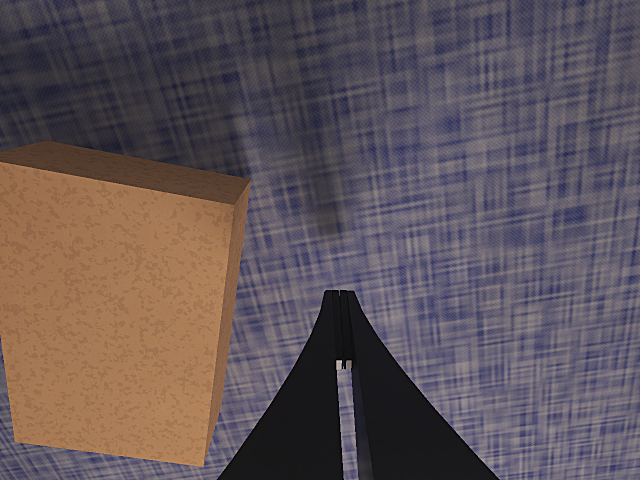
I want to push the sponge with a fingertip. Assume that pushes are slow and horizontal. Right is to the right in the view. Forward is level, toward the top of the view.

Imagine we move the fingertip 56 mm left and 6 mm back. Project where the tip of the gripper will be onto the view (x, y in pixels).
(175, 308)

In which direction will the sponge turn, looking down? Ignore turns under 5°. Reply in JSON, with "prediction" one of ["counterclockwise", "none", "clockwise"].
{"prediction": "none"}
